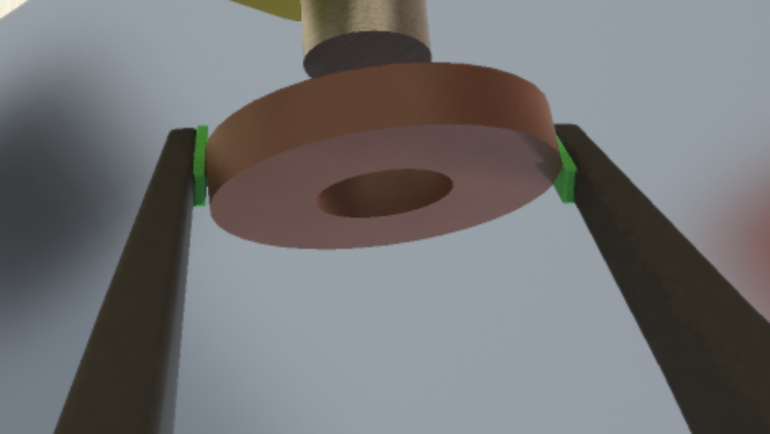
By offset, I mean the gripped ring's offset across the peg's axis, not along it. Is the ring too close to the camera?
No.

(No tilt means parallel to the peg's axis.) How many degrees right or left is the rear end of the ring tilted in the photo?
5° right.

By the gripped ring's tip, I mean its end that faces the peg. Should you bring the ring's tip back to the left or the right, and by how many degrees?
The right, 5°

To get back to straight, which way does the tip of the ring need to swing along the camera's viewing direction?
Away from the camera

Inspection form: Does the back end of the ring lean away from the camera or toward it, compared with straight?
The back end leans 3° away from the camera.
